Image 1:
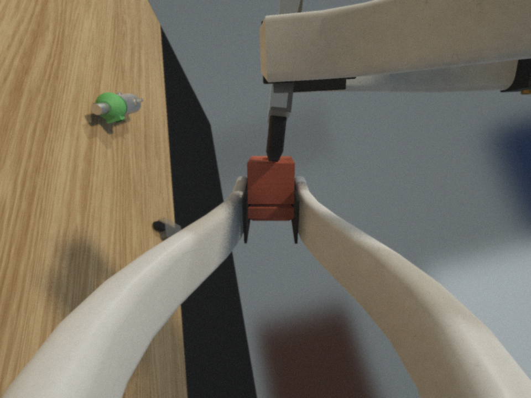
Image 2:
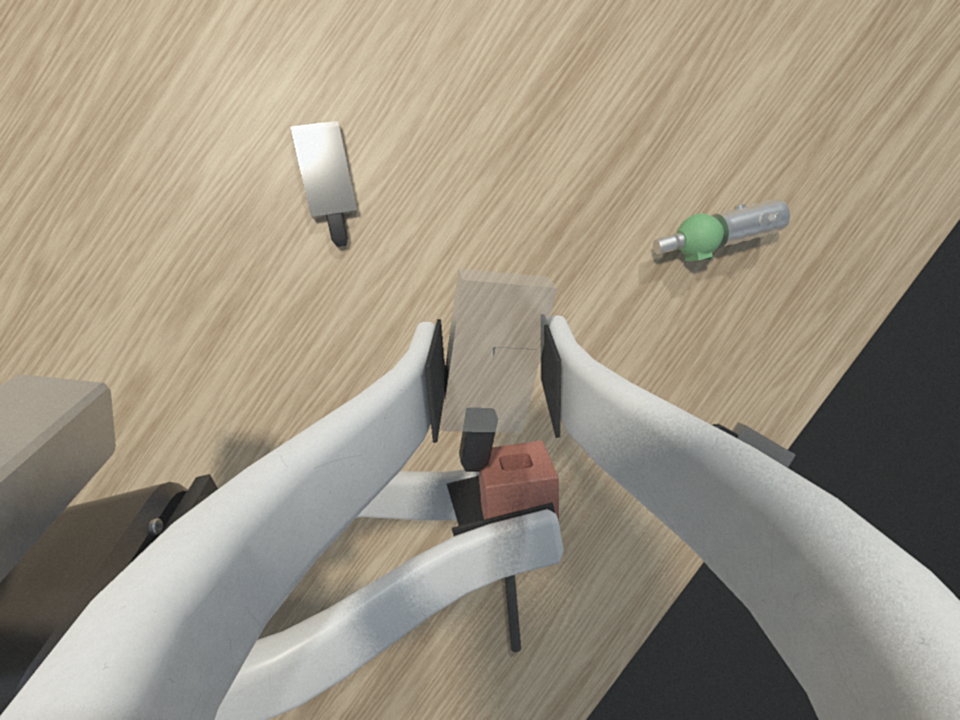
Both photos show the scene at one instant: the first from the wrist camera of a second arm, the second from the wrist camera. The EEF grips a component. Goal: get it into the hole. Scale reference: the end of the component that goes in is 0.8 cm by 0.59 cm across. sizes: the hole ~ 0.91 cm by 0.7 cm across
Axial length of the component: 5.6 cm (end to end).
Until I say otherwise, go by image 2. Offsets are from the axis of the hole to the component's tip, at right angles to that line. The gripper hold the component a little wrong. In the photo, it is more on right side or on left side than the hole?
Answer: Left side
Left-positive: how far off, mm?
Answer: 12.4 mm
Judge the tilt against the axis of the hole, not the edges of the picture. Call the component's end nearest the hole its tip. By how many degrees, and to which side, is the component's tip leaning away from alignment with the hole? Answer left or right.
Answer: 12 degrees, left
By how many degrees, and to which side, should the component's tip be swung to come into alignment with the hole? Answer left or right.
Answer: 12 degrees, right
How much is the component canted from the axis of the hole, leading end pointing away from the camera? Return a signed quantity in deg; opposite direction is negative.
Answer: 4
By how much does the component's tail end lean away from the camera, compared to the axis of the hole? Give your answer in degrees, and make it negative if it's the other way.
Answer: -4
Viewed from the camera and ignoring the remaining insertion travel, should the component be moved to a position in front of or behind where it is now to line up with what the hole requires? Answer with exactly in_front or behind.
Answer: behind
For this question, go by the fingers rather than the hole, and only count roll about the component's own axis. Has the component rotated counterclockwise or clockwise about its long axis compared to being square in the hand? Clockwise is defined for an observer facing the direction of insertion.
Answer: Counterclockwise
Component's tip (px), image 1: [273, 161]
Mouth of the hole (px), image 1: [270, 158]
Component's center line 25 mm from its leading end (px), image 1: [280, 91]
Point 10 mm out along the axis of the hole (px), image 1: [271, 133]
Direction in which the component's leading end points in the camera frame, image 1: [-0.10, 0.99, 0.07]
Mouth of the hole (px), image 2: [515, 461]
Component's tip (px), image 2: [471, 467]
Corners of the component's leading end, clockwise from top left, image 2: [463, 463], [478, 463], [480, 471], [464, 471]
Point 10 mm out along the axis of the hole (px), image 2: [514, 432]
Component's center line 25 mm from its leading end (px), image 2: [486, 393]
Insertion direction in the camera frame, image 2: [0.06, 0.90, 0.42]
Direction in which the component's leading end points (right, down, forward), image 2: [-0.15, 0.86, 0.48]
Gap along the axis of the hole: 0.7 mm
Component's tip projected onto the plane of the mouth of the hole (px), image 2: [472, 469]
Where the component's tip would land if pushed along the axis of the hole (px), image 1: [273, 163]
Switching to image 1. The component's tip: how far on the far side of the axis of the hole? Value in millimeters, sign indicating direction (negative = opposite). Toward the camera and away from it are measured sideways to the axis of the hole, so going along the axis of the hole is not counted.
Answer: -12.6
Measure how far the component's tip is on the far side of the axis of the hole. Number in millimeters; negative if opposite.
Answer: -12.6
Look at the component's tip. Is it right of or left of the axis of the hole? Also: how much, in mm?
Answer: 0.9 mm right
